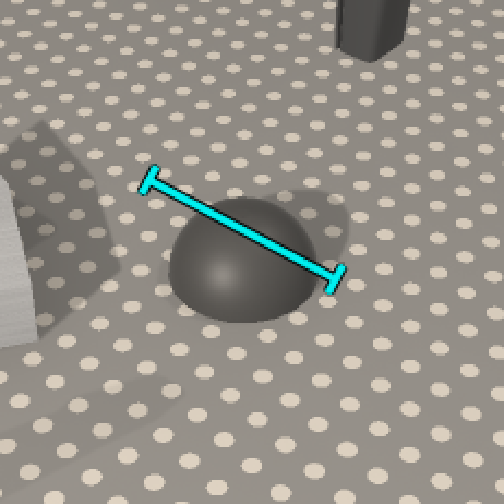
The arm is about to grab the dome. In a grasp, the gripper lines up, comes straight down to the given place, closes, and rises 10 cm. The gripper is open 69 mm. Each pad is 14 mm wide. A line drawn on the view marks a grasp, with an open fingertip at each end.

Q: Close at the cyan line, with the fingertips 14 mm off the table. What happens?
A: It slips out of the fingers as they lift.
